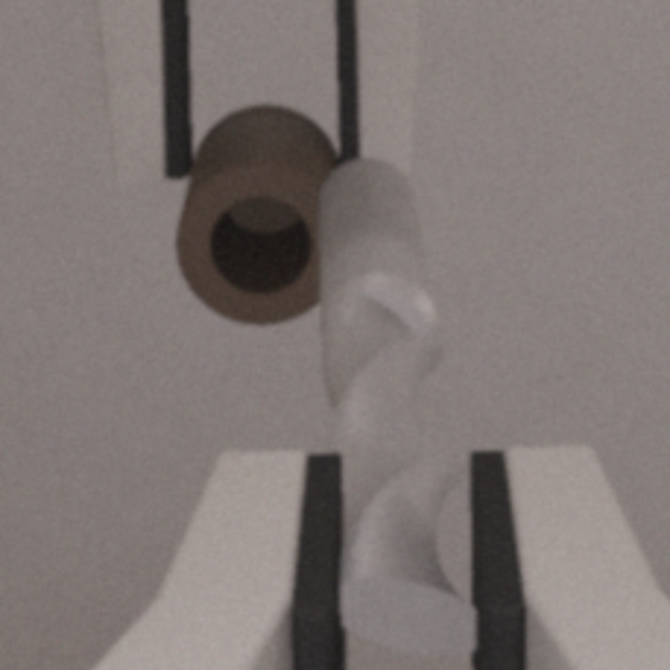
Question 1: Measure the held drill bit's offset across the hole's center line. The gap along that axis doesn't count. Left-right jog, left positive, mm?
12 mm
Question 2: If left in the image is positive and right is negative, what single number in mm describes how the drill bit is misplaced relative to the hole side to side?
-12 mm
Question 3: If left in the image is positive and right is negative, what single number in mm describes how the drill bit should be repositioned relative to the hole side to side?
+12 mm
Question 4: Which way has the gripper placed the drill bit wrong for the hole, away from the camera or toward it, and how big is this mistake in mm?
Toward the camera, 5 mm.
